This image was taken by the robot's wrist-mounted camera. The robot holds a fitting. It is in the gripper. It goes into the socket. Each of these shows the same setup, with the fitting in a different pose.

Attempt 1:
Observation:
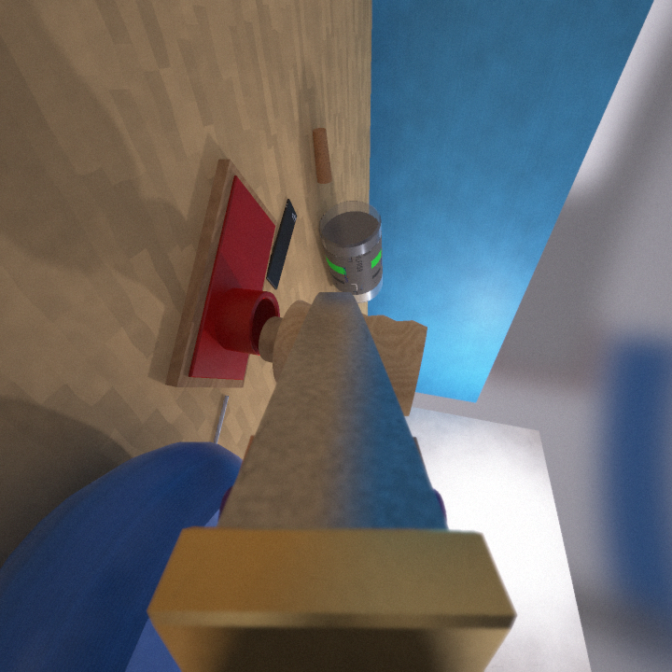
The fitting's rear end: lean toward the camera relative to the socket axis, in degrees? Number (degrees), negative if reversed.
1
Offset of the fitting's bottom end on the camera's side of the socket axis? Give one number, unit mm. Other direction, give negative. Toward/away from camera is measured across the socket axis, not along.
2
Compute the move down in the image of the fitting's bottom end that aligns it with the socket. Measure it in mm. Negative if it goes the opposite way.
-7
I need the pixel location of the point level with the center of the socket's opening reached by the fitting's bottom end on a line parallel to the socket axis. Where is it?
[262, 337]
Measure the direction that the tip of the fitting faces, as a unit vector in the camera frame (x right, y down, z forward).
[-0.95, -0.20, 0.25]

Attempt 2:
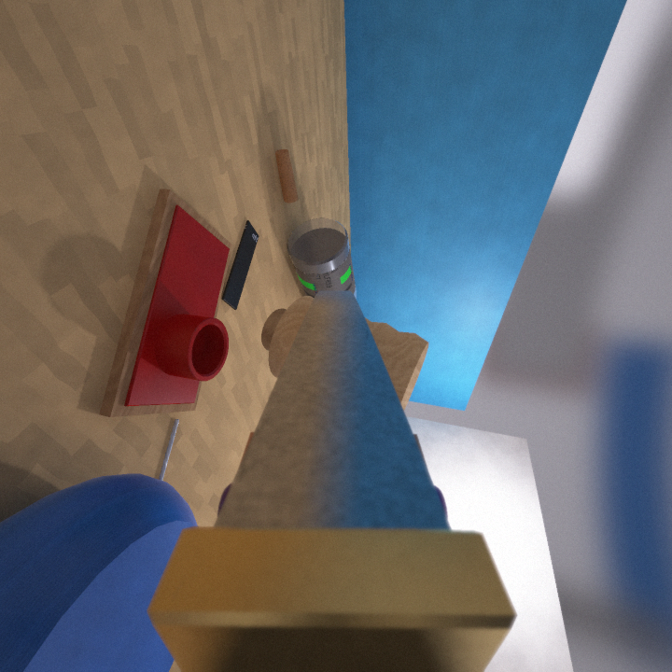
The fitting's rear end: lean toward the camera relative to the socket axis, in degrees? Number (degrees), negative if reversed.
7
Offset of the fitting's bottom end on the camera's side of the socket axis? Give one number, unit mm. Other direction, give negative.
-6
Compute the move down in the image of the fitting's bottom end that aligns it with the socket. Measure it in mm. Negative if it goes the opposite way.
15
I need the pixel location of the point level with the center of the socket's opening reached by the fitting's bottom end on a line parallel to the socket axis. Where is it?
[222, 321]
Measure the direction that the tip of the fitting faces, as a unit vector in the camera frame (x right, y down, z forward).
[-0.87, -0.35, 0.34]

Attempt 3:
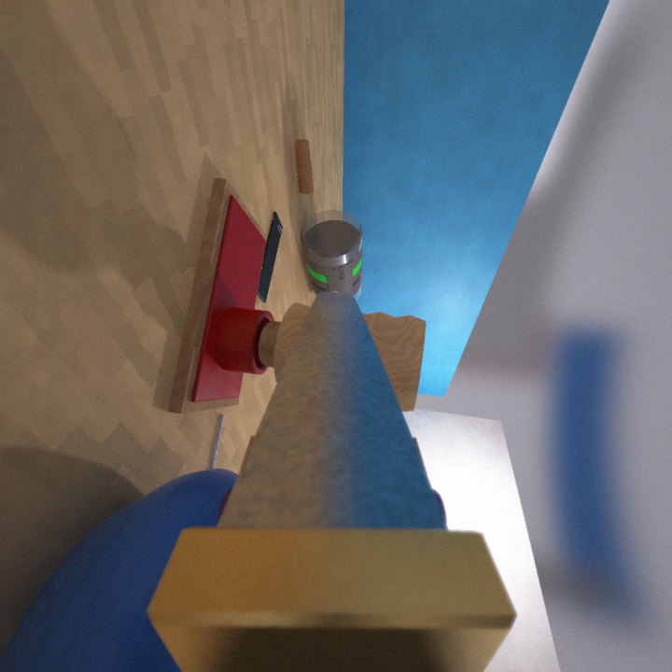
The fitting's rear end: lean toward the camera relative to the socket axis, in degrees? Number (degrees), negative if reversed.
6
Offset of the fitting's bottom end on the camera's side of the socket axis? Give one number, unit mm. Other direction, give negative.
4
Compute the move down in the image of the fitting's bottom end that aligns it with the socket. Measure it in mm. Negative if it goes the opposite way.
0
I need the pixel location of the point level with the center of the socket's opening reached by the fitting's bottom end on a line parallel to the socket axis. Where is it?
[262, 342]
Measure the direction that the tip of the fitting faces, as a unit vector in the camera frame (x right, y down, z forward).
[-0.96, -0.13, 0.23]

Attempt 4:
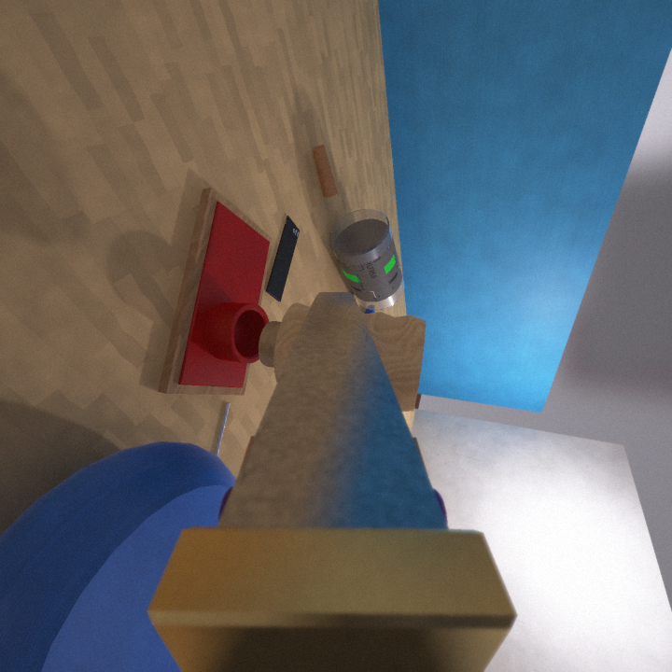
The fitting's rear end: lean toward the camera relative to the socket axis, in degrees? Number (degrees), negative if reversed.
-11
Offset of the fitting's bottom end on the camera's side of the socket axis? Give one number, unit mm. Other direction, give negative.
8
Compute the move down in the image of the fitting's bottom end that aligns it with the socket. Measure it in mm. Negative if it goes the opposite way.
-4
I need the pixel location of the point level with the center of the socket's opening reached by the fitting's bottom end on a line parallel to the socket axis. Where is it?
[242, 340]
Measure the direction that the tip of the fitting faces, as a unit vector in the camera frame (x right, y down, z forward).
[-0.96, -0.13, 0.23]

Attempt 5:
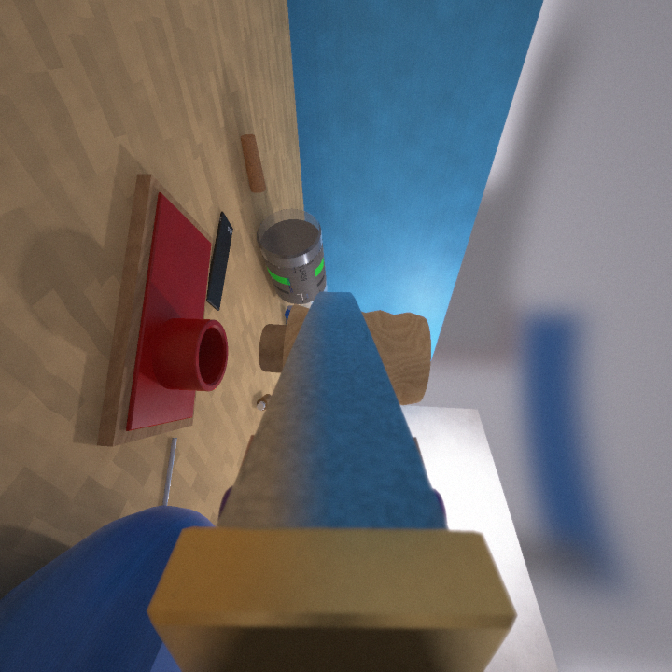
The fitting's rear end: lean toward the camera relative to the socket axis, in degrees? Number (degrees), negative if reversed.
-1
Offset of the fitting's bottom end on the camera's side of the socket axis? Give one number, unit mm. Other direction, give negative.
-6
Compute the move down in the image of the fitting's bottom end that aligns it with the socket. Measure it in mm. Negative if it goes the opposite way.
5
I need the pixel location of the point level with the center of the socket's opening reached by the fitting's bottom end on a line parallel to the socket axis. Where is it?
[220, 345]
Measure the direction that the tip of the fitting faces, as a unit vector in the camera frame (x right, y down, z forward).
[-1.00, -0.08, 0.04]

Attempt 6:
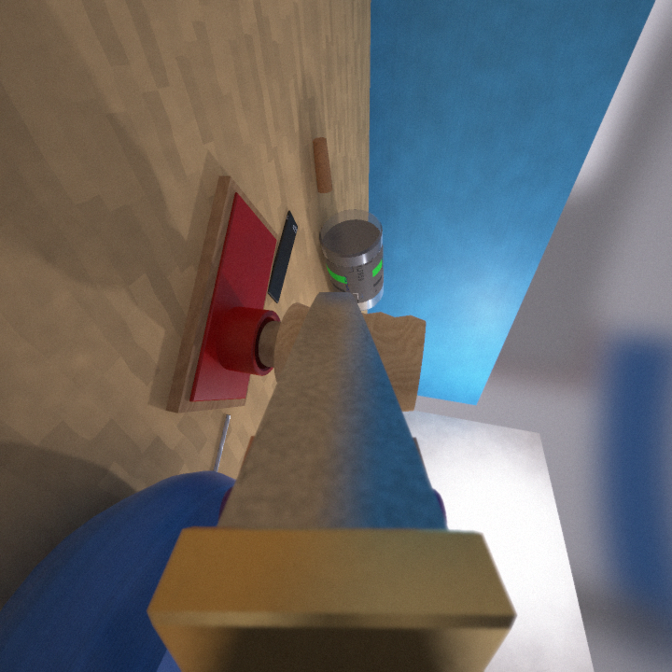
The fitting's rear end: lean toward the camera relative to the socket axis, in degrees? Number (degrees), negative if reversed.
0
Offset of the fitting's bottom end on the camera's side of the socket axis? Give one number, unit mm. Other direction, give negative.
0
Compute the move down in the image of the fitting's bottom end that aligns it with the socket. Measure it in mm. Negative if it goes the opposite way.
0
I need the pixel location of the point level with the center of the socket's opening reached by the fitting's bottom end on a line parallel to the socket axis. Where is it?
[268, 343]
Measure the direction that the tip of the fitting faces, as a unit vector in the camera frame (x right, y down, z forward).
[-0.96, -0.13, 0.23]

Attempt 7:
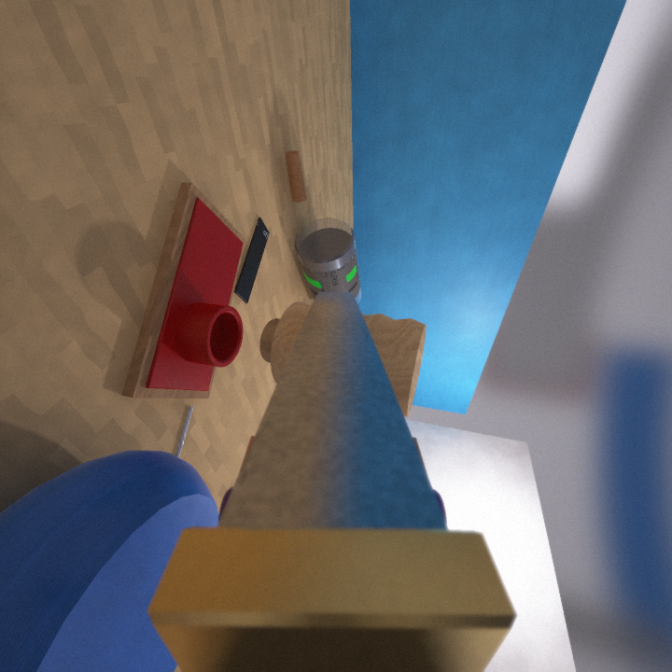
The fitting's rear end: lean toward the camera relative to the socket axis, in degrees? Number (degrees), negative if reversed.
6
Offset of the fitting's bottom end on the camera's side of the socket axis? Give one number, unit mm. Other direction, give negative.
1
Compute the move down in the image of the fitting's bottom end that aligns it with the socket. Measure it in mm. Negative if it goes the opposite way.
2
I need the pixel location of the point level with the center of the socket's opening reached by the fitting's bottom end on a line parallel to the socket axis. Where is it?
[226, 333]
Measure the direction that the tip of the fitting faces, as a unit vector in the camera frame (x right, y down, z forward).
[-0.93, -0.18, 0.33]

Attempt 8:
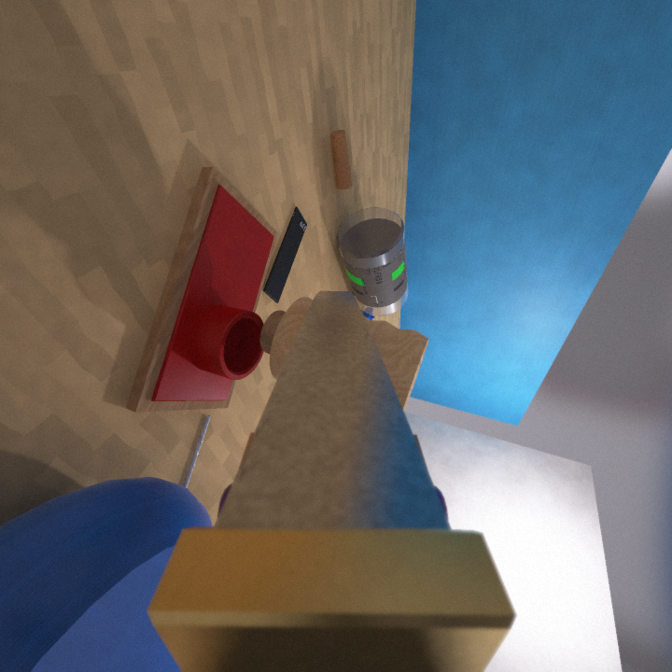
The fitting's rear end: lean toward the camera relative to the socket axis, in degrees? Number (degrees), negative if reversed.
-4
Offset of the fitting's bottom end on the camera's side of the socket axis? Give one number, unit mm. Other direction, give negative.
-14
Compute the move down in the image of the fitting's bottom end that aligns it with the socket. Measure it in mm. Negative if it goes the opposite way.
10
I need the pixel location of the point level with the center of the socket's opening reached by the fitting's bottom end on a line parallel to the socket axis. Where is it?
[266, 329]
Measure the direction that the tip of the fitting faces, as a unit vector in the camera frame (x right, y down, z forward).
[-0.90, -0.31, 0.31]
